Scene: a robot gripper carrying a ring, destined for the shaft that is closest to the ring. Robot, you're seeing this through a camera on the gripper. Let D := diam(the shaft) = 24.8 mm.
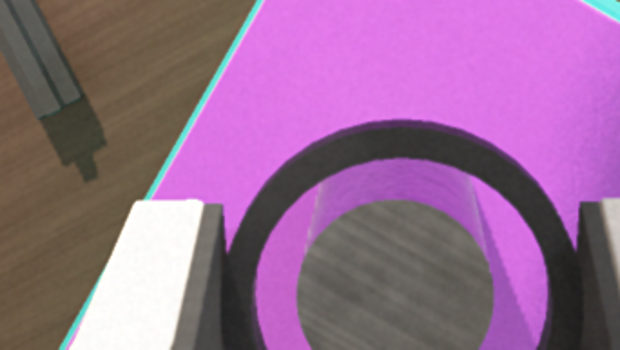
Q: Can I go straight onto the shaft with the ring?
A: Yes. It's lined up and straight, so push it straight on.

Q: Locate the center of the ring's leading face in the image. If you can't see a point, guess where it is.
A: [401, 293]

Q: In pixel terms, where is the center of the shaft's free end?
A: [395, 297]

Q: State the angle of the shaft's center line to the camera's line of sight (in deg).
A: 20°

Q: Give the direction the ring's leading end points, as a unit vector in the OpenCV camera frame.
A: [0.00, -0.04, 1.00]

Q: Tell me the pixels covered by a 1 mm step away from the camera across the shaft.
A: 7.9

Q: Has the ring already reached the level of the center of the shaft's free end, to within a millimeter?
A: No

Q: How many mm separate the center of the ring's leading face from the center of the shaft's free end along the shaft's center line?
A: 4.7 mm

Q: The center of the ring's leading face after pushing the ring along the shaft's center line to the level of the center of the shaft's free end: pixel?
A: [401, 279]
